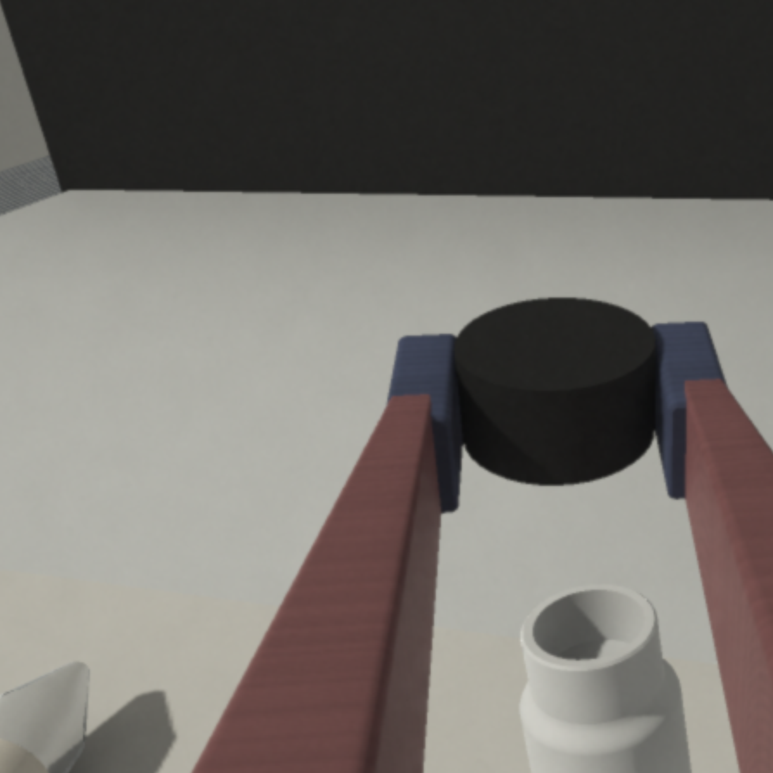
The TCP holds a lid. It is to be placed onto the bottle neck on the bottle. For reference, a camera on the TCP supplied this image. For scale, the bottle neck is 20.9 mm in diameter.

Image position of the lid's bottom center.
(559, 432)

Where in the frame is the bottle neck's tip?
(588, 623)

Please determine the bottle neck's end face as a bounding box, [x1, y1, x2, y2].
[523, 584, 654, 666]

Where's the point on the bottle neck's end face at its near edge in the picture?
(595, 665)

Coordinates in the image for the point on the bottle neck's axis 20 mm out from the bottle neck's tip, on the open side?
(570, 510)

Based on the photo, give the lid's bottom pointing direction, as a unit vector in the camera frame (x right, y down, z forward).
[0.01, 0.88, 0.48]

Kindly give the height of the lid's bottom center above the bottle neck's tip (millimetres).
35.0 mm

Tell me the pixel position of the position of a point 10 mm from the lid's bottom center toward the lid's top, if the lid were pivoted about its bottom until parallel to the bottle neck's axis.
(548, 365)

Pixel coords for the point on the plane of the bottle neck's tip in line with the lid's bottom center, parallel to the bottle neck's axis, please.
(592, 641)

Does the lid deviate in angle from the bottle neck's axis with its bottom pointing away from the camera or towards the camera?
Away

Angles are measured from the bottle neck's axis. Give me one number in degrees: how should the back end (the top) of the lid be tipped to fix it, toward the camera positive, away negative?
-5°

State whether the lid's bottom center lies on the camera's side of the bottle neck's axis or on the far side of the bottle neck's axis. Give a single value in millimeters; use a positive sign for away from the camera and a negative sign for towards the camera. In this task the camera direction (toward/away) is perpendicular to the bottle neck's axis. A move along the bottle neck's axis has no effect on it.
-4.5

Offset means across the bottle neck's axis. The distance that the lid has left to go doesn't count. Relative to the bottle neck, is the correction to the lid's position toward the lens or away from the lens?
Away from the lens

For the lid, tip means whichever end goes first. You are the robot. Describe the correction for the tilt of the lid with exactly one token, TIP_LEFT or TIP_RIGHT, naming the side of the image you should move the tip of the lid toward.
TIP_RIGHT

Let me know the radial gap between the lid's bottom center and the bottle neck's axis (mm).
4.5 mm
